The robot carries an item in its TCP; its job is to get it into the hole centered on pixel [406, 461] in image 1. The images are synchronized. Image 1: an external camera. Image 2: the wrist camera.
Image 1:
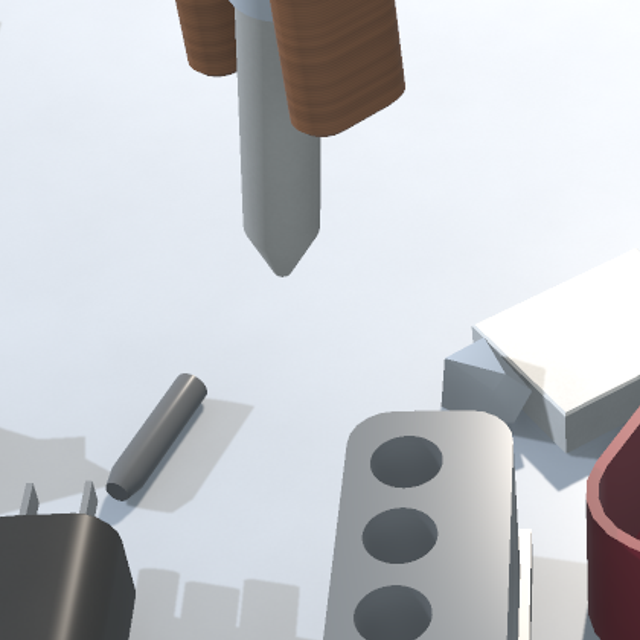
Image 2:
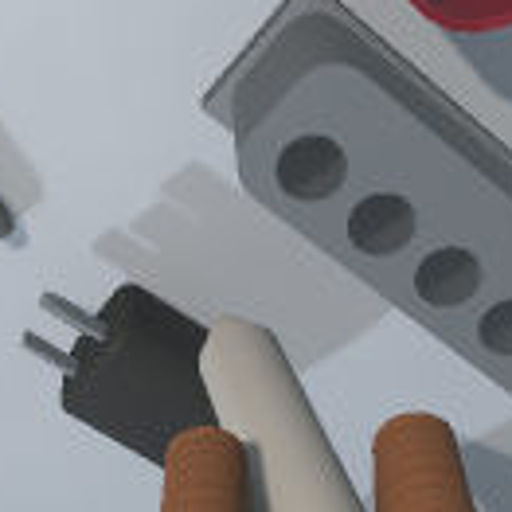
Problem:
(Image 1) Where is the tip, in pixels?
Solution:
(282, 270)
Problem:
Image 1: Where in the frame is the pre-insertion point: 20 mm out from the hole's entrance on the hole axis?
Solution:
(398, 388)
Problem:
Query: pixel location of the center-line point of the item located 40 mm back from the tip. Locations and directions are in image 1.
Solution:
(280, 111)
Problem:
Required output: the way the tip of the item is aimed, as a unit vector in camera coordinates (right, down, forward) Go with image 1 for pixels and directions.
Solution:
[-0.09, 0.61, 0.79]
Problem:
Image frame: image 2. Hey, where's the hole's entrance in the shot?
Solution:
(311, 168)
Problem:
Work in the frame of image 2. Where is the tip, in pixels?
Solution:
(224, 322)
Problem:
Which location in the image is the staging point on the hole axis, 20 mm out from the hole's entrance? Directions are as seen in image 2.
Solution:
(321, 209)
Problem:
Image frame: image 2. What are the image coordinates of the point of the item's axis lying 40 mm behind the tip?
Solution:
(284, 458)
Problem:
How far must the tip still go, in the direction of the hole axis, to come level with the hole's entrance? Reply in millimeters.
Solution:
43 mm
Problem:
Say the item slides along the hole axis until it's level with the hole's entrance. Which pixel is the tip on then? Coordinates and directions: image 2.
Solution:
(219, 218)
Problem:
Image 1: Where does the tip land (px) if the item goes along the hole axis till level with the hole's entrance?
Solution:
(309, 436)
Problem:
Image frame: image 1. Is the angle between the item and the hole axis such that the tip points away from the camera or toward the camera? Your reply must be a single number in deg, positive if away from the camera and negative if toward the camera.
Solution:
+9
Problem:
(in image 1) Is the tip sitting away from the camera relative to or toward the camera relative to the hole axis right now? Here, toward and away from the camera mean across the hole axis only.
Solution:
away
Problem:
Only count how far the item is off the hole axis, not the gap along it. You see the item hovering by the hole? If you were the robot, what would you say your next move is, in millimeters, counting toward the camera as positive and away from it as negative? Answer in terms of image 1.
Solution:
+11 mm
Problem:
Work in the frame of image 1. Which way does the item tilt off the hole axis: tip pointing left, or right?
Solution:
left
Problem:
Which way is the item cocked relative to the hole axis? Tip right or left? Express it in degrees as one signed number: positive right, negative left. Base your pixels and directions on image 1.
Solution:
-6
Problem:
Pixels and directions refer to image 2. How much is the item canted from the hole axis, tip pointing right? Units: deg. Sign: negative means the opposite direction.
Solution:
-11
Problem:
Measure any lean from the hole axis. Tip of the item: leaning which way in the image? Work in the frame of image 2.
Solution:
Left
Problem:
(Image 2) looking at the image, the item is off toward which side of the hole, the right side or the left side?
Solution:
the left side
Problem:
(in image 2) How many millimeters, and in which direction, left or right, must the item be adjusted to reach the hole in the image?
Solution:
20 mm, right
